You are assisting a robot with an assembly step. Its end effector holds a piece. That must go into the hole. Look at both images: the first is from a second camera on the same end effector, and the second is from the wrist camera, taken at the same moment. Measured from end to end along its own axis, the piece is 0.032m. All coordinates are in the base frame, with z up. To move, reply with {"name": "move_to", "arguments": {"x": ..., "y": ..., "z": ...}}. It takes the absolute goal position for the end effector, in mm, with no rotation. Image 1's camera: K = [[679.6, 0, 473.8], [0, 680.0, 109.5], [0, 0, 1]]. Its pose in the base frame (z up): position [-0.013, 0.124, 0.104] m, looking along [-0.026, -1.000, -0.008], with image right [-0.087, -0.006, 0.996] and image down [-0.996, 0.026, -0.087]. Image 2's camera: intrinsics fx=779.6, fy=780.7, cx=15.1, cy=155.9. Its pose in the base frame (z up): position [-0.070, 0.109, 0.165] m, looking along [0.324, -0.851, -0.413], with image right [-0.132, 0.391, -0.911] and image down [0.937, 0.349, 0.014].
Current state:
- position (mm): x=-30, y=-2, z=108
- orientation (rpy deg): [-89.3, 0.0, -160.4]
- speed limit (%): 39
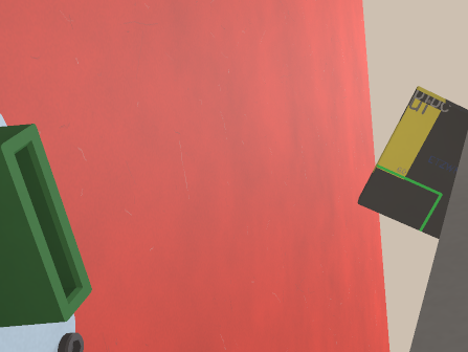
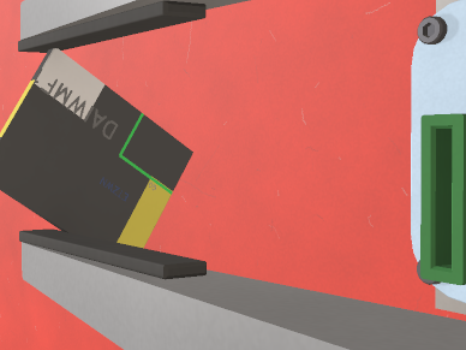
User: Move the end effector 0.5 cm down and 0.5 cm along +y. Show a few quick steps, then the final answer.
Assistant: Now at x=-30, y=-2, z=108
Move by x=0, y=5, z=-5
x: -30 + 0 = -30
y: -2 + 5 = 3
z: 108 - 5 = 103
Final answer: {"name": "move_to", "arguments": {"x": -30, "y": 3, "z": 103}}

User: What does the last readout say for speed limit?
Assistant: 39%

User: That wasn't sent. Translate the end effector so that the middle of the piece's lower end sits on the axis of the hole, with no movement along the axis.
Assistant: {"name": "move_to", "arguments": {"x": -37, "y": 12, "z": 108}}
